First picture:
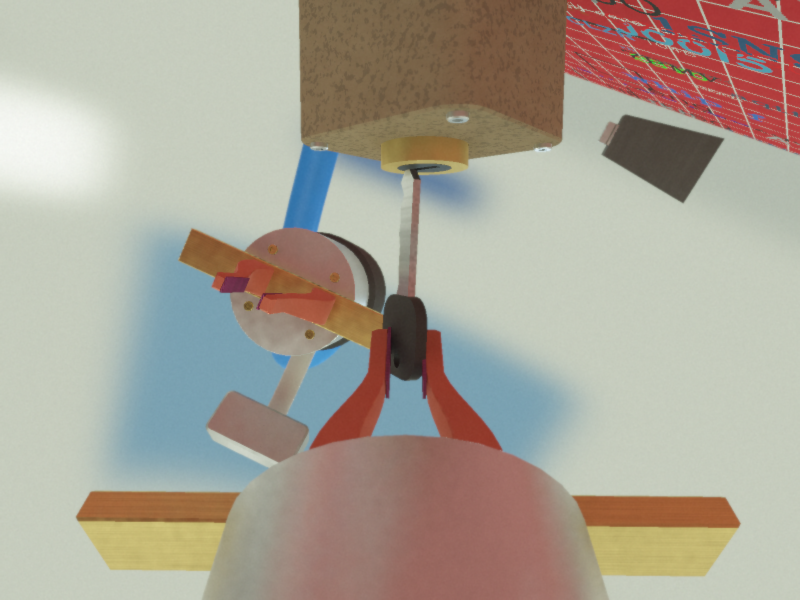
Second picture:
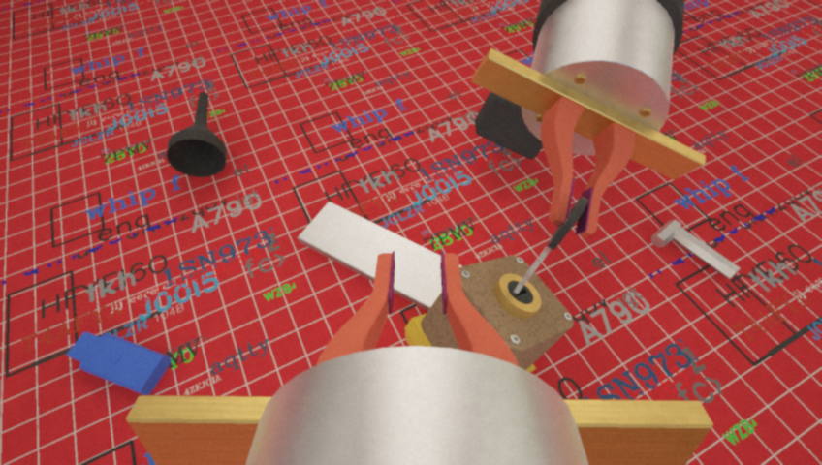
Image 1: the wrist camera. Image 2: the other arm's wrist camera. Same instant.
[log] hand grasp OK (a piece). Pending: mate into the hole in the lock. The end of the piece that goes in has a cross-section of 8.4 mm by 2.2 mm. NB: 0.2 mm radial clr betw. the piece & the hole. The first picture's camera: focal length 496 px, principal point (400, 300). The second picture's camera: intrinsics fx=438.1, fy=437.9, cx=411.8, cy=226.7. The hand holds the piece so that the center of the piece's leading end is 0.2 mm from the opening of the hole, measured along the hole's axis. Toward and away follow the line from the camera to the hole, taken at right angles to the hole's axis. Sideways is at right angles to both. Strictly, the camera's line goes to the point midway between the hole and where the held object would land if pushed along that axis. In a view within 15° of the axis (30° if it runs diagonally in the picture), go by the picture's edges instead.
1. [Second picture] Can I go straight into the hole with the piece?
No. Tilt the piece's back end 3 deg to the right, pivoting on its leading end. Twist it 25 deg clockwise, as seen from its back end. Shift the piece 2 mm to the right and 4 mm further from the camera. Then push it straight in.
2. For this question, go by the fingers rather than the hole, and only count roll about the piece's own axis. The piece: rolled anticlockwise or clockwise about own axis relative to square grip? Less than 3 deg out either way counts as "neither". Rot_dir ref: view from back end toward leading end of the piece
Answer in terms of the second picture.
Clockwise
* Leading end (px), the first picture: (410, 170)
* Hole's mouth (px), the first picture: (424, 168)
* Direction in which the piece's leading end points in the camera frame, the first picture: [0.05, -1.00, -0.07]
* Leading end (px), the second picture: (514, 292)
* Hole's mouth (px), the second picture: (520, 292)
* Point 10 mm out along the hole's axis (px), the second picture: (531, 279)
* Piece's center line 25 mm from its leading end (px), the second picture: (542, 256)
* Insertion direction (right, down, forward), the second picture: [-0.40, 0.70, 0.59]
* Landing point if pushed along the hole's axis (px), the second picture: (514, 293)
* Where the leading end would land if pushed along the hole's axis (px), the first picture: (410, 169)
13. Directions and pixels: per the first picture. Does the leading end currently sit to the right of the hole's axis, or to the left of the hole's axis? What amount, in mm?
4 mm left
